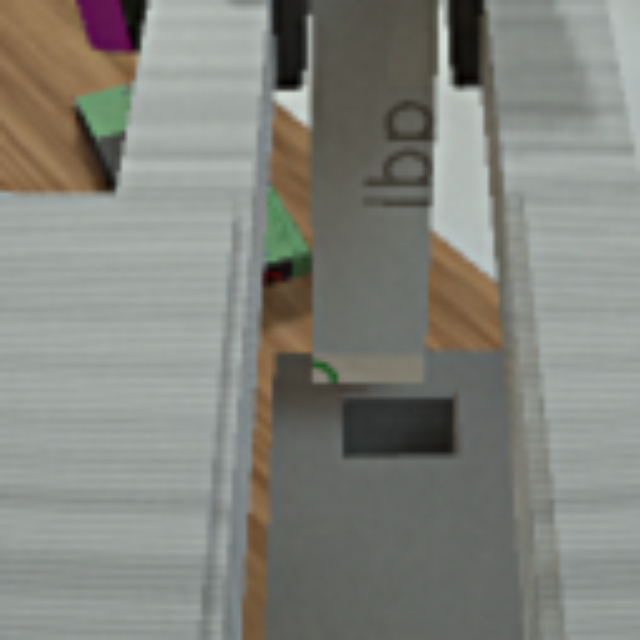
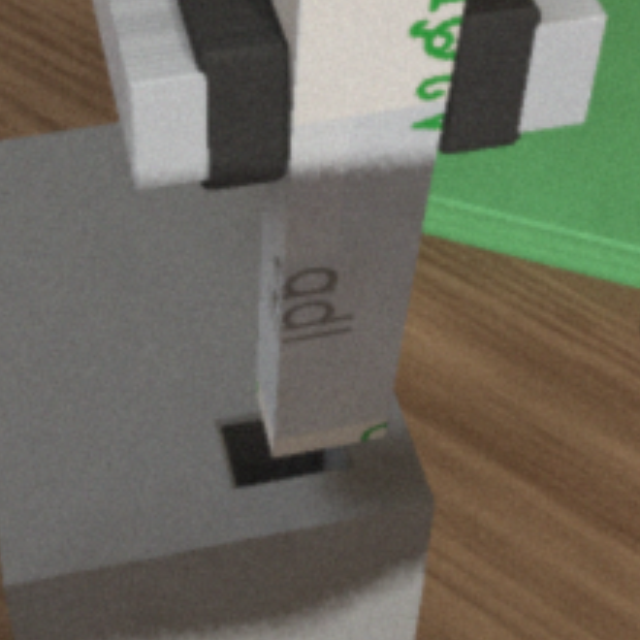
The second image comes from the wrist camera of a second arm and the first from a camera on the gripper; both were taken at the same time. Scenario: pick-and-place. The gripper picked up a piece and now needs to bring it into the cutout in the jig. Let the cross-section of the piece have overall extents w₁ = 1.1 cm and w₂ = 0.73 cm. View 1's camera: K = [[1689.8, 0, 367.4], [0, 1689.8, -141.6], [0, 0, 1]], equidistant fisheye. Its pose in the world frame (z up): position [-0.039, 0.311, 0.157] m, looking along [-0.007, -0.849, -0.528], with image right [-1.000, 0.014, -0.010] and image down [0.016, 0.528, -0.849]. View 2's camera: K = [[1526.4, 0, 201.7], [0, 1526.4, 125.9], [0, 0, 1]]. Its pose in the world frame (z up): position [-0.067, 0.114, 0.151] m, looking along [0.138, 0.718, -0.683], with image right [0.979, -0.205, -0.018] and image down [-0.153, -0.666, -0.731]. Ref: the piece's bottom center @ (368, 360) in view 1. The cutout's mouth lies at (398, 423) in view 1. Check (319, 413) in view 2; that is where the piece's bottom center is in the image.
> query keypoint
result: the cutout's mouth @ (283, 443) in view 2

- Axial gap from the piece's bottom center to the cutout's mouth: 7 mm

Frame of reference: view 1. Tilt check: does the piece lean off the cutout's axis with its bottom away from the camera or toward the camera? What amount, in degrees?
9° toward

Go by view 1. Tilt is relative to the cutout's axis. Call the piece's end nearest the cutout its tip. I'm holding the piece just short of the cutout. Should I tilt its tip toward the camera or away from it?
Away from the camera.
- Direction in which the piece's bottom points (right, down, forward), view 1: [-0.01, 0.92, 0.39]
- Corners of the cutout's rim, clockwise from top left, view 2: (220, 423), (327, 403), (348, 464), (236, 485)
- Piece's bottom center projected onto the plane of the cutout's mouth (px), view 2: (317, 457)
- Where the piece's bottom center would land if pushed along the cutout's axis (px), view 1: (369, 406)

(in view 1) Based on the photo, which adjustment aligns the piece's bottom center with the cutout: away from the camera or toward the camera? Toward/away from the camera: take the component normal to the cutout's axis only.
Toward
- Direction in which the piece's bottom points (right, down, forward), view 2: [0.01, 0.62, 0.79]
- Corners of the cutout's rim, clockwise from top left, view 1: (341, 396), (452, 393), (456, 451), (342, 454)
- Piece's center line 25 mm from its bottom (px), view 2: (334, 274)
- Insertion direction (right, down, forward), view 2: [0.02, 0.73, 0.68]
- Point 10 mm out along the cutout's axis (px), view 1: (398, 359)
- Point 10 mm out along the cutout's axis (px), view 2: (285, 382)

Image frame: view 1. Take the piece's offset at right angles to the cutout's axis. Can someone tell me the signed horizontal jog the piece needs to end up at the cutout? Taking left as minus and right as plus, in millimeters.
+3 mm

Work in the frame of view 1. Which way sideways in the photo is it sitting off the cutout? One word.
left

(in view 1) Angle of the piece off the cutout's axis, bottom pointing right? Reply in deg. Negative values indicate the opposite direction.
-1

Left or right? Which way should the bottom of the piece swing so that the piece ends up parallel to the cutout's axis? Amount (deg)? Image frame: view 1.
1° right

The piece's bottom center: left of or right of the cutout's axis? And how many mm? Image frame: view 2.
3 mm right

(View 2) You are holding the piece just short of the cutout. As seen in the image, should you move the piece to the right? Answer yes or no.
No
